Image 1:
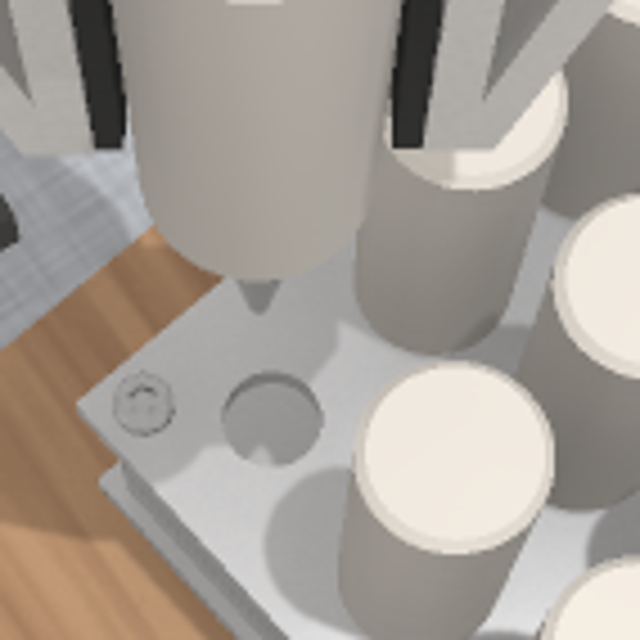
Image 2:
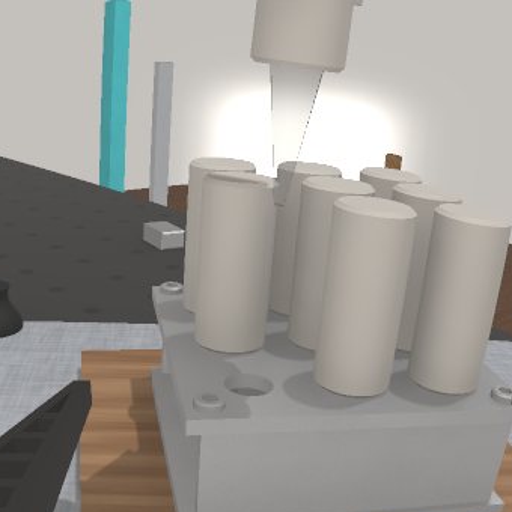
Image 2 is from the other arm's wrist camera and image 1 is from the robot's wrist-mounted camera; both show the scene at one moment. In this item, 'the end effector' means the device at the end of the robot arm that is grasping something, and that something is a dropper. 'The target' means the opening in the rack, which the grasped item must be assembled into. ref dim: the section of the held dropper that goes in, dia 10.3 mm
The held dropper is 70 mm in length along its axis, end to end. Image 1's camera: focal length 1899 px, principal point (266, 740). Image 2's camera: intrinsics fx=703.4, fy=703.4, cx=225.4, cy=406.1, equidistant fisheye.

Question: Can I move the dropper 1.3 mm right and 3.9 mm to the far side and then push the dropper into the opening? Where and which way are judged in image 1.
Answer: Not yet. Swing the dropper's top 3 deg to the far side, pivoting on its lower end. Then make that move, and push it straight in.
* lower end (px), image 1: (258, 303)
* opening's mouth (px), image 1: (271, 419)
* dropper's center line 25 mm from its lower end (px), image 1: (257, 187)
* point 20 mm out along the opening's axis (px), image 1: (272, 352)
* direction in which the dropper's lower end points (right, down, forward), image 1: [0.00, 0.13, 0.99]
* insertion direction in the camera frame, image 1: [0.00, 0.17, 0.98]
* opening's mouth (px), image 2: (248, 384)
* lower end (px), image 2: (278, 204)
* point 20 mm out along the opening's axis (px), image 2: (256, 300)
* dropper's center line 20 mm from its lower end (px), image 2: (291, 106)
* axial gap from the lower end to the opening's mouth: 41.7 mm
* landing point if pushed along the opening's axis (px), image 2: (261, 391)
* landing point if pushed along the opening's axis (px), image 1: (260, 453)
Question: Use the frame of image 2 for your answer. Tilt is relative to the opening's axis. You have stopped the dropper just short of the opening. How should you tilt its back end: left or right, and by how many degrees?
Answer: Left, 2°
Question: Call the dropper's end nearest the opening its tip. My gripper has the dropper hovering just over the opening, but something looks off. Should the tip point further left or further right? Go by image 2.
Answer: Further right.
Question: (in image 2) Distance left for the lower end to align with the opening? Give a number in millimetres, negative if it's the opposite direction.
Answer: 2.9
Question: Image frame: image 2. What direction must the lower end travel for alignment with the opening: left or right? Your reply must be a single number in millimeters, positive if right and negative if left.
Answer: -2.9
